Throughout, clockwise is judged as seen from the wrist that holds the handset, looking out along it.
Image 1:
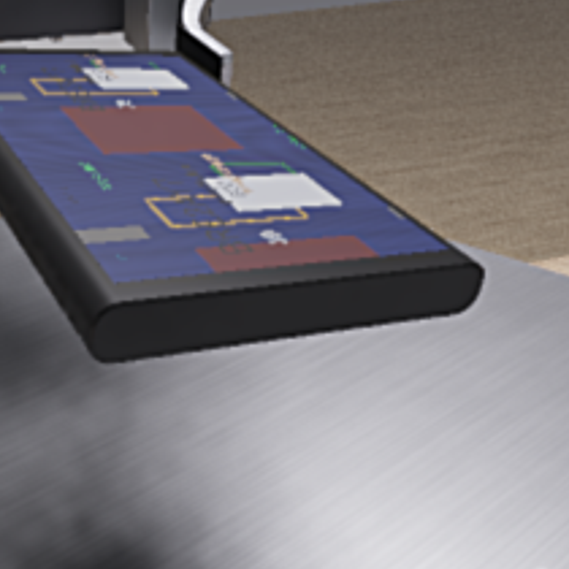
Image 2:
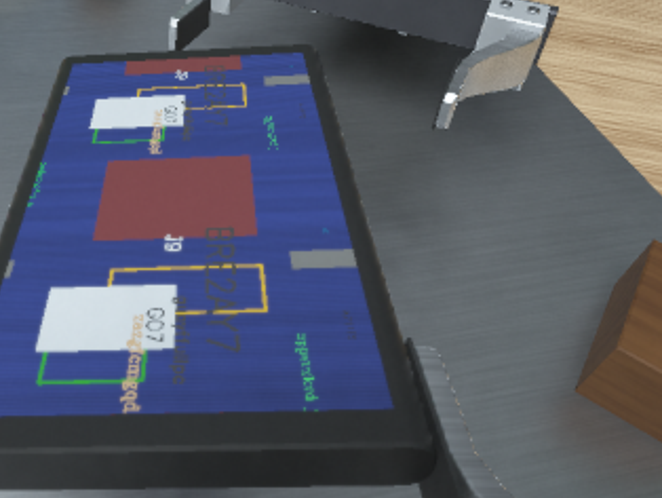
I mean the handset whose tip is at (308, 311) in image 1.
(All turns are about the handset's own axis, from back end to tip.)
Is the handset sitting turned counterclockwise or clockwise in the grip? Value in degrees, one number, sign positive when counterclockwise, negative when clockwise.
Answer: 5
